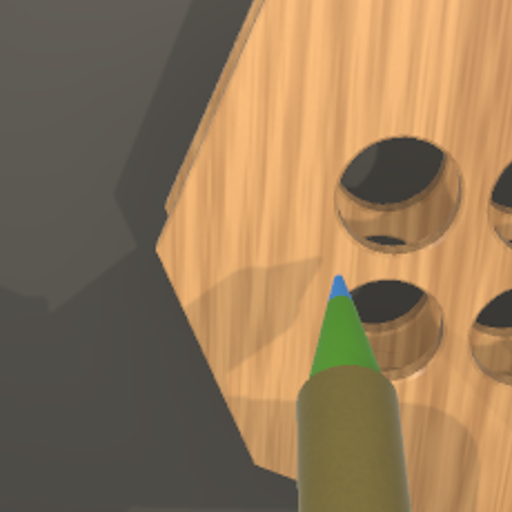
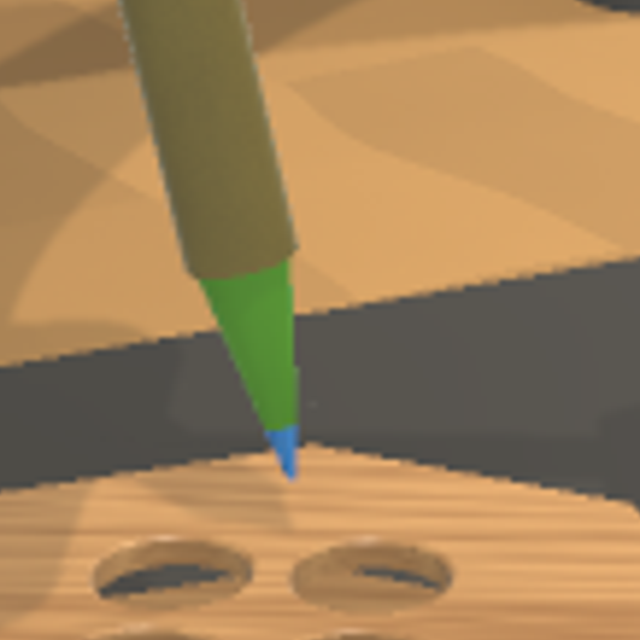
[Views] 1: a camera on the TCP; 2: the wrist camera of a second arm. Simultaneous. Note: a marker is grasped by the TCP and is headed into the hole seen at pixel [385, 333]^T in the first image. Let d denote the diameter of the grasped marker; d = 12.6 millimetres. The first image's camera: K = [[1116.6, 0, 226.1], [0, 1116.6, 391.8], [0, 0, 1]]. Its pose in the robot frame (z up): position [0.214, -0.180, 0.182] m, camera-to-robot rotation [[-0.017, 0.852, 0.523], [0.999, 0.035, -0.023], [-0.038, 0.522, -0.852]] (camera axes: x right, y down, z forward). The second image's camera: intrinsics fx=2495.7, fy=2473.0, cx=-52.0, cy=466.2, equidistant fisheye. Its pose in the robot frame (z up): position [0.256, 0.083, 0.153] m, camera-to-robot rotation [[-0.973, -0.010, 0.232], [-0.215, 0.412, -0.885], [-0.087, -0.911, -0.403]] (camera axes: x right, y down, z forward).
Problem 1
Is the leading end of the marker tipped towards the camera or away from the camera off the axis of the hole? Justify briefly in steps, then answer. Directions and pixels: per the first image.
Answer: If it were straight, the marker would be seen about 26° from end-on
It's seen about 36° from end-on
Its back end leans 36 - 26 = 10° away from the camera, so its leading end points towards the camera
Answer: Towards

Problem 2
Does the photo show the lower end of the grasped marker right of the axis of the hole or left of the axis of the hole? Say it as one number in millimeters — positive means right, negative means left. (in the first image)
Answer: -5.6

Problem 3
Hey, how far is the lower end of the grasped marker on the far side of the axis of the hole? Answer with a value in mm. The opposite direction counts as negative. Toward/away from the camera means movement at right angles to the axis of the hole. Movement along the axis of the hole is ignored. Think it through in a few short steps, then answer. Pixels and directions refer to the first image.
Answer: The first image: leading end at (338, 278), hole at (385, 333)
The second image: leading end at (292, 477), hole at (171, 570)
Let g be the gap along the axis, d the offset away from the first image's camera, and s the offset to the right in the first image
s ≈ -5.6 mm
In the first image it looks -9.0 mm out along the axis: 0.48 g + 0.87 d + 0.03 s = -9.0
In the second image it looks 9.7 mm out along the axis: 0.89 g - 0.02 d - 0.45 s = 9.7
Solving: g = 7.7 mm, d = -14.4 mm
Answer: -14.4

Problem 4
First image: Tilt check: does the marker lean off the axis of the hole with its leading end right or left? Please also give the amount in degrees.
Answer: 2 deg right
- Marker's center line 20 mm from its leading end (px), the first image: (344, 369)
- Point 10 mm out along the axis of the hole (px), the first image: (390, 366)
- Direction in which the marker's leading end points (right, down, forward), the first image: [0.04, -0.66, 0.75]
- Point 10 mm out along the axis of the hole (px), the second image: (166, 489)
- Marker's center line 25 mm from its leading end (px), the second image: (244, 271)
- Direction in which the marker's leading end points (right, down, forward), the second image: [0.25, 0.90, 0.36]
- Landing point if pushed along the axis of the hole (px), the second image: (294, 539)
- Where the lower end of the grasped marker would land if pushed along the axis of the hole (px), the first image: (336, 255)

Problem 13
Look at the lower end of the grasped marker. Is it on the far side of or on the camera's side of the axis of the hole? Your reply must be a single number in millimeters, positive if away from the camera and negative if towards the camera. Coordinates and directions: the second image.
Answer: 6.6
